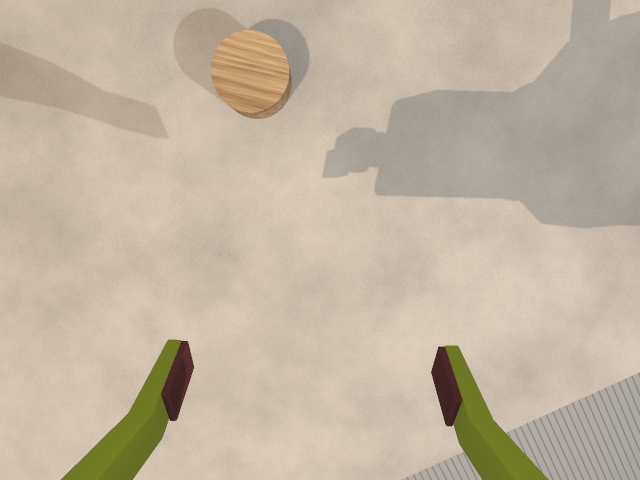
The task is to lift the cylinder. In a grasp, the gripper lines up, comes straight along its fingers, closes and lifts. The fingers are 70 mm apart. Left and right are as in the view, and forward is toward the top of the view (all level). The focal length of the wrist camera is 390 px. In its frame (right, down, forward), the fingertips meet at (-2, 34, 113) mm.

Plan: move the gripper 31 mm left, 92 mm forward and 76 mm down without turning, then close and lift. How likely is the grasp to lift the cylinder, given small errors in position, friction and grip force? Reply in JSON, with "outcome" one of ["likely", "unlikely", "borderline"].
{"outcome": "unlikely"}
